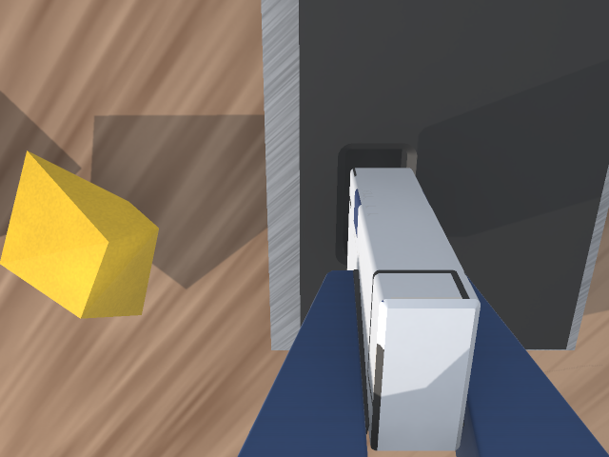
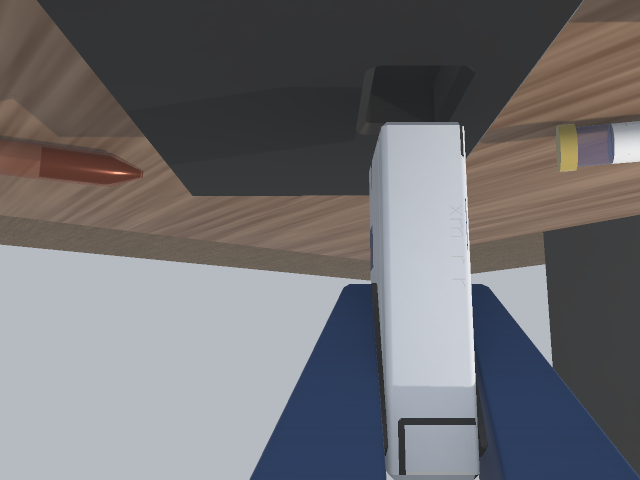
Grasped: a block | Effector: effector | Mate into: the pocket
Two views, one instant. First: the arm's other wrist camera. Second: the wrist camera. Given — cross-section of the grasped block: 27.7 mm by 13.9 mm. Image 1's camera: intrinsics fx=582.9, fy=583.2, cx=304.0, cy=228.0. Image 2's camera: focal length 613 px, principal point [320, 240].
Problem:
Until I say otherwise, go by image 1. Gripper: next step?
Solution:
It's lined up and straight, so slide it straight in.
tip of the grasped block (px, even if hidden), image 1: [378, 222]
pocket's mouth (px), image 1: [374, 207]
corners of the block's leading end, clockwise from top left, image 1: [354, 170], [407, 170], [399, 271], [350, 271]
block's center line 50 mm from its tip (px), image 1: [414, 353]
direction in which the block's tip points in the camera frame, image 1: [0.00, -0.42, 0.91]
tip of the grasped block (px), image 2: [411, 147]
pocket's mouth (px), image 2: [408, 104]
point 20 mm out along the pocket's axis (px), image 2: [412, 206]
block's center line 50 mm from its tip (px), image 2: [419, 421]
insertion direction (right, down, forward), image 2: [0.00, -0.98, 0.19]
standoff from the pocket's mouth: 8.6 mm
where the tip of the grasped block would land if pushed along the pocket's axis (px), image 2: [409, 104]
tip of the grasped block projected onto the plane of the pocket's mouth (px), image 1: [374, 208]
